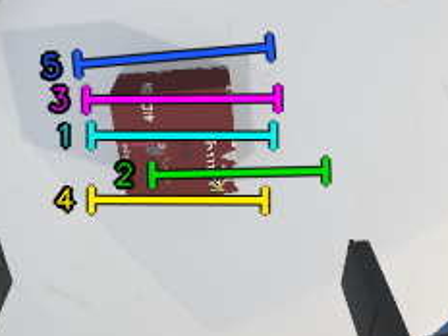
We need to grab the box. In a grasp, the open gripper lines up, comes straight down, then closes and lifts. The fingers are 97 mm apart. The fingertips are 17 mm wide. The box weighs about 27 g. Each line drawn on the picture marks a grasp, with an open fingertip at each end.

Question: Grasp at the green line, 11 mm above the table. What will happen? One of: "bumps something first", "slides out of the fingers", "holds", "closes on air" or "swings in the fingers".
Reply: bumps something first
